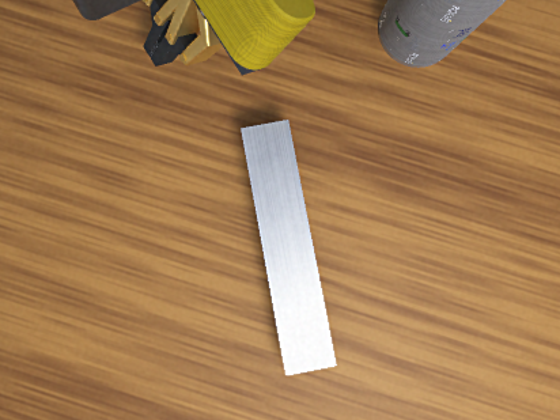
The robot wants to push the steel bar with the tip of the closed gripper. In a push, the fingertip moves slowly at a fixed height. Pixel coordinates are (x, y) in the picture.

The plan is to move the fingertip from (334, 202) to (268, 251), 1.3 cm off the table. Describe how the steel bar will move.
It slides, and turns counterclockwise by about 20° (seen from above).
